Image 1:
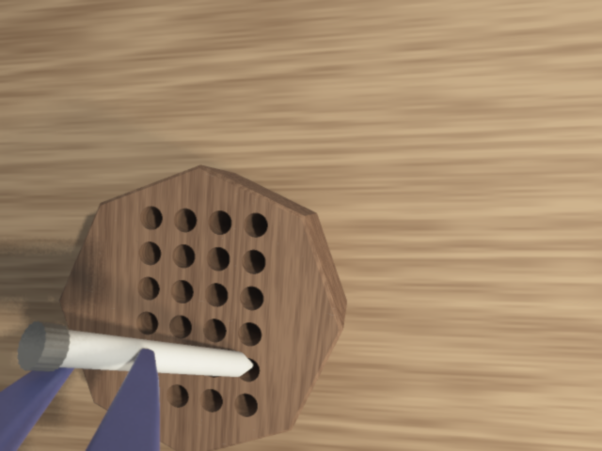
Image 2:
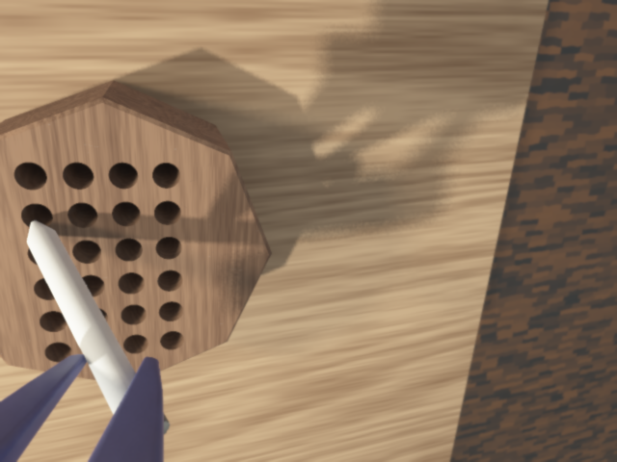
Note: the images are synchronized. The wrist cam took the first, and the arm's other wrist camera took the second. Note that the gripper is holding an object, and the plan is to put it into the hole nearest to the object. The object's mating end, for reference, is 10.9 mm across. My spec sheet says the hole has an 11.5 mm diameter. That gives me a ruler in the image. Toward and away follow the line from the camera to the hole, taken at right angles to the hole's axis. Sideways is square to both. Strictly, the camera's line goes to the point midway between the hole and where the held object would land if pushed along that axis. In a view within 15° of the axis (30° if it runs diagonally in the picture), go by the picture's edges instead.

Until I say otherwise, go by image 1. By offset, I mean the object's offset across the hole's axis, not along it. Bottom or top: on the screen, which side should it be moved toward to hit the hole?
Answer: bottom
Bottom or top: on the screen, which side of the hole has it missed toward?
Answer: top
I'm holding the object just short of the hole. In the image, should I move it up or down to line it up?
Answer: down
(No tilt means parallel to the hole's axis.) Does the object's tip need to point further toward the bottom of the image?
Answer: No
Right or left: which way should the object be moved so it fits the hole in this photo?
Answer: left
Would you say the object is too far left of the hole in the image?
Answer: No
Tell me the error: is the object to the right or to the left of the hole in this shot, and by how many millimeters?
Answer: To the right, 1.3 millimeters
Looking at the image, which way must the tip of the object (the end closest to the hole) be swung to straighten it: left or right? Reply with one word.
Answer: left
